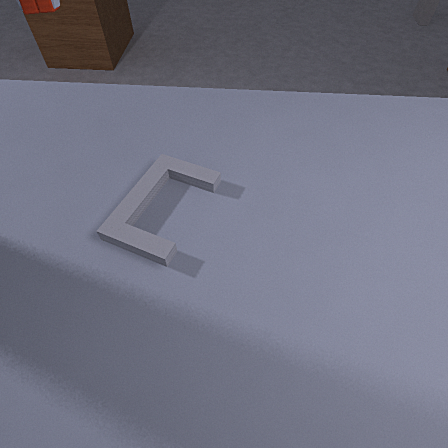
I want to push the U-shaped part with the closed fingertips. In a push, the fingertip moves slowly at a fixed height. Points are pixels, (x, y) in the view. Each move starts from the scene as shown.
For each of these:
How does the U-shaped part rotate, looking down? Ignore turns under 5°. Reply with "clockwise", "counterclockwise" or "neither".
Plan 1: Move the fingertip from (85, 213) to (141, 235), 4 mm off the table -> counterclockwise
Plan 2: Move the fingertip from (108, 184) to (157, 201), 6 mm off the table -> neither
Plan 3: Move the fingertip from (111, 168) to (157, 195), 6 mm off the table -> clockwise
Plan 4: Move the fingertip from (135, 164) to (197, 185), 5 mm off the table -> clockwise
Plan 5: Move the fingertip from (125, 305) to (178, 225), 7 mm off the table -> counterclockwise
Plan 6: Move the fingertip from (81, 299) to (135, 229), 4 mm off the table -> neither
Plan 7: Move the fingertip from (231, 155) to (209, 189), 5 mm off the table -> clockwise
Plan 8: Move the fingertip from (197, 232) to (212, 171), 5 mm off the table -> counterclockwise
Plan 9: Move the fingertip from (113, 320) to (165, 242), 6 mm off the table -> counterclockwise
